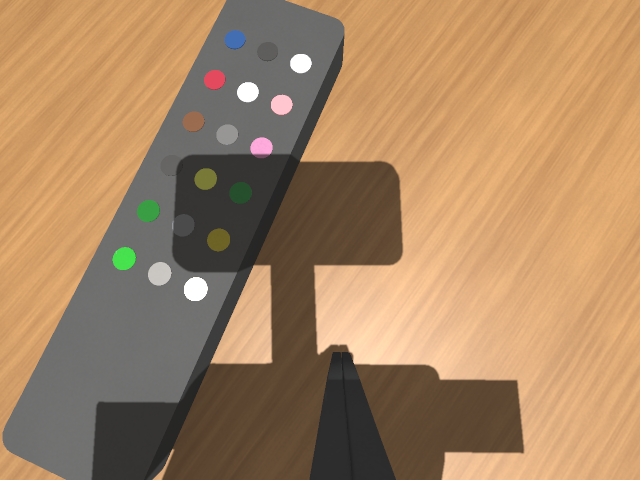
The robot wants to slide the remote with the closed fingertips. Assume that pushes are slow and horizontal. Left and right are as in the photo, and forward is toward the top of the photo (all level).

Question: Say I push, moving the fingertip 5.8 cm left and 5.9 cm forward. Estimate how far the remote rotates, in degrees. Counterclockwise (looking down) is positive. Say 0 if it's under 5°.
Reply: 0

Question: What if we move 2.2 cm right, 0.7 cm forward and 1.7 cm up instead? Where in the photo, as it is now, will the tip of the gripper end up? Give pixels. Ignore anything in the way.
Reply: (424, 344)

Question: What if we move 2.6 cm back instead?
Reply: (341, 450)
